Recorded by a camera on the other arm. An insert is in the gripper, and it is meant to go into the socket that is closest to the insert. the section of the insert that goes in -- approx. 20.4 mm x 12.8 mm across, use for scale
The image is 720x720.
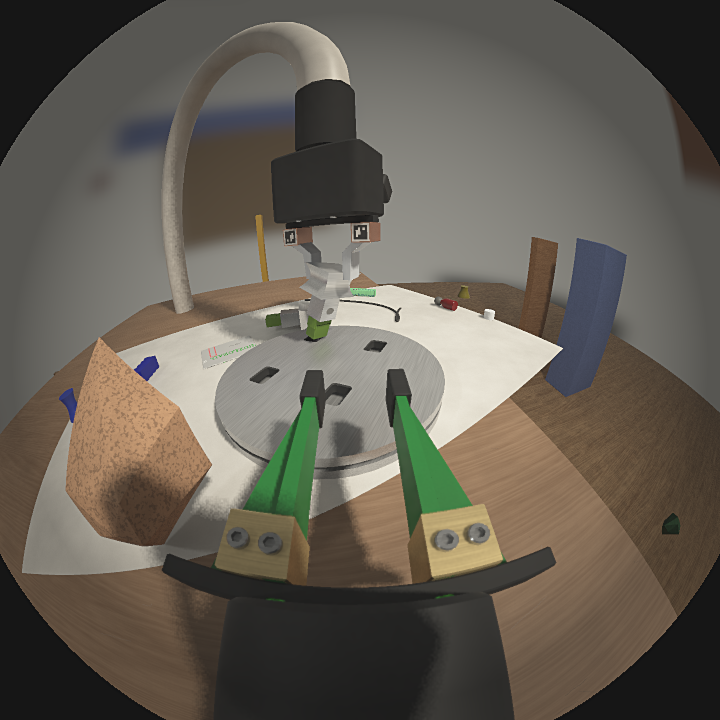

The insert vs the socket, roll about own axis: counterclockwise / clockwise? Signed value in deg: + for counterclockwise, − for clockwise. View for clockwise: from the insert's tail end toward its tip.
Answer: -15

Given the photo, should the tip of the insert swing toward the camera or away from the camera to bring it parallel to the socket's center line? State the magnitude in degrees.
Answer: Toward, 5°

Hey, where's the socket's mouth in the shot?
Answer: (315, 336)

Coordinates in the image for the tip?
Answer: (316, 335)

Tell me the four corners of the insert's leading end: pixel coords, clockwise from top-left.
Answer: (305, 333), (319, 330), (326, 336), (313, 339)

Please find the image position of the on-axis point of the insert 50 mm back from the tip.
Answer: (327, 290)

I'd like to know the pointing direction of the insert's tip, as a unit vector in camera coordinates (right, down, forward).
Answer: [-0.29, 0.82, 0.49]

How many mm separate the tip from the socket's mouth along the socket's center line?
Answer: 5.3 mm

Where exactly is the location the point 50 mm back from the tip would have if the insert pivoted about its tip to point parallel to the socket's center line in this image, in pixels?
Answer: (311, 288)

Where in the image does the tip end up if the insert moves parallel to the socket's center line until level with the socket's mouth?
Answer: (316, 339)

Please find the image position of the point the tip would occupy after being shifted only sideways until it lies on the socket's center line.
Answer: (315, 332)
